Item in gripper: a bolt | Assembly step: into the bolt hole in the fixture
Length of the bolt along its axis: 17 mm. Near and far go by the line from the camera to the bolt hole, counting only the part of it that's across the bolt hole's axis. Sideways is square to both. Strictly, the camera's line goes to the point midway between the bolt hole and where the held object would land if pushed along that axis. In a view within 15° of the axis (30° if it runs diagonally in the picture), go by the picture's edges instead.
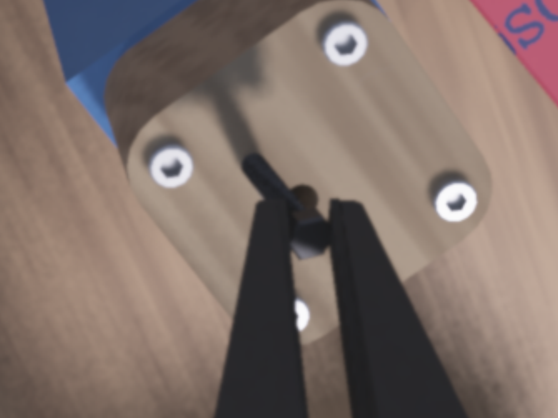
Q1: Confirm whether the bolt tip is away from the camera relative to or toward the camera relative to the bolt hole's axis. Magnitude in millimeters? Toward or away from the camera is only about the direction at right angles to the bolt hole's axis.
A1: 7 mm toward
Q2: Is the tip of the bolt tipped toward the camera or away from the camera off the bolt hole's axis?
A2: toward
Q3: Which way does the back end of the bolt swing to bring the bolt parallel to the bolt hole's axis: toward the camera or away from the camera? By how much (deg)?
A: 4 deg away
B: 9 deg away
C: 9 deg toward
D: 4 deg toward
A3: C
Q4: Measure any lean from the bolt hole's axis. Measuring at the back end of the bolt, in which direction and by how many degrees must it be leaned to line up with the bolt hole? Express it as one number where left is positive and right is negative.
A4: +6°
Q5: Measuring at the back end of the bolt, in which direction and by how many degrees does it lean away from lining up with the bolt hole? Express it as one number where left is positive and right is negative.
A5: -6°
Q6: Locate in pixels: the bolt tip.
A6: (252, 164)
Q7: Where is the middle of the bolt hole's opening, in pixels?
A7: (301, 200)
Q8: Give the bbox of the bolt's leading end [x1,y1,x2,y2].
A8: [239, 152, 265, 176]
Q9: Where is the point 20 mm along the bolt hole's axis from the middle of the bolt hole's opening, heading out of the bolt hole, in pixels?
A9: (346, 281)
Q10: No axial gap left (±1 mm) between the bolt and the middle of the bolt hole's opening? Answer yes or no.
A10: yes
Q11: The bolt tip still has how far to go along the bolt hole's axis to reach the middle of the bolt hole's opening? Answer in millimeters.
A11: 0 mm
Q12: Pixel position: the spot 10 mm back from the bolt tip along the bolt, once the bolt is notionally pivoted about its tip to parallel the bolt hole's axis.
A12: (271, 201)
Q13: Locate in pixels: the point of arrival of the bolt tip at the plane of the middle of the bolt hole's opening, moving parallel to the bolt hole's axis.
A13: (251, 162)
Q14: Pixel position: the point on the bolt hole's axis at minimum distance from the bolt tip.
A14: (301, 202)
